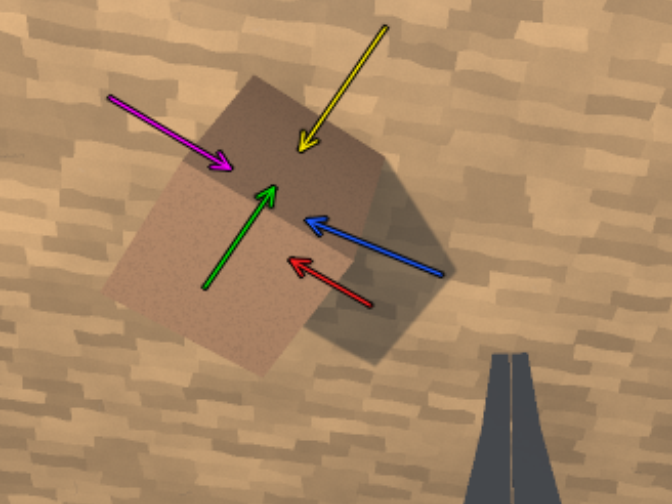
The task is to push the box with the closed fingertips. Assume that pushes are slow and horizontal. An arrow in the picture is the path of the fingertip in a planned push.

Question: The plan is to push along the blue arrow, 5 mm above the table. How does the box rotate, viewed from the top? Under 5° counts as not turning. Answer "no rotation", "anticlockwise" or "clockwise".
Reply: clockwise
